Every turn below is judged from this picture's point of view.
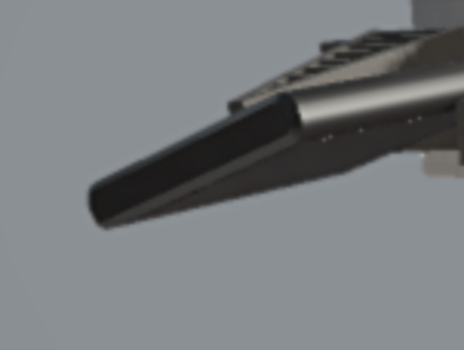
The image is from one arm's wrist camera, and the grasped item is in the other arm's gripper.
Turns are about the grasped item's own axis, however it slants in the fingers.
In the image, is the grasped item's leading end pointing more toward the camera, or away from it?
toward
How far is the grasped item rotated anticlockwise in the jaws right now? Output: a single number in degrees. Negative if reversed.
20
